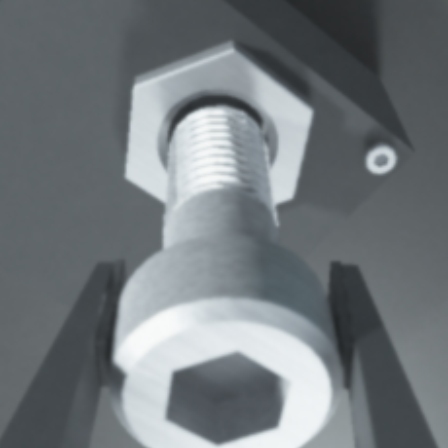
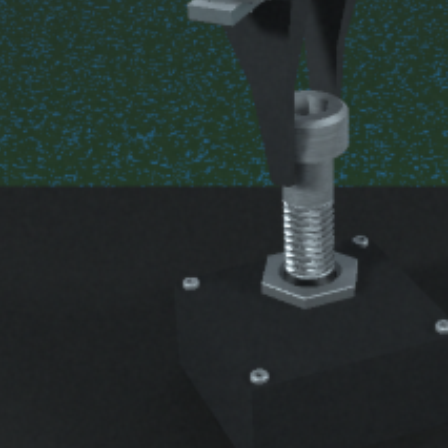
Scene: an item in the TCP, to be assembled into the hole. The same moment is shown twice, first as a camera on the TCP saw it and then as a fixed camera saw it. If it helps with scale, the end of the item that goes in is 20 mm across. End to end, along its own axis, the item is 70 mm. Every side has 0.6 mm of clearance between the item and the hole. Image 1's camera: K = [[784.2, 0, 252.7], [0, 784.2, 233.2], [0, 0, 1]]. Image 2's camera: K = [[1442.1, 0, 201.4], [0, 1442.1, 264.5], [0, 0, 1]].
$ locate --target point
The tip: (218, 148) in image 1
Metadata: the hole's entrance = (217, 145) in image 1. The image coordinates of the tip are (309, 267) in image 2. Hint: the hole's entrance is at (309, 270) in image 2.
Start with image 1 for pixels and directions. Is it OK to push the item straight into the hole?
Yes. It's lined up and straight, so guide it straight in.
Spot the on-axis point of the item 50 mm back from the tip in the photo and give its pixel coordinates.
(223, 303)
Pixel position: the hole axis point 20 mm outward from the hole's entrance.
(219, 196)
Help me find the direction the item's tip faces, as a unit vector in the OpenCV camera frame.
[-0.05, -0.56, 0.83]
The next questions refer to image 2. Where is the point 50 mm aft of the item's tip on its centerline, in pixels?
(307, 154)
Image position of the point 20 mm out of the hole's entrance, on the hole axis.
(309, 226)
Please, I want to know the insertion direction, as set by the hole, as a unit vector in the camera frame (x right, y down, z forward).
[0.06, 0.86, 0.51]
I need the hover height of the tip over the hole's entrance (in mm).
1.4 mm
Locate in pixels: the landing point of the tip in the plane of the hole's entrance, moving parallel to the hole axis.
(309, 270)
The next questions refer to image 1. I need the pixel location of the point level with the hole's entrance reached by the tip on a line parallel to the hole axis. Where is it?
(218, 145)
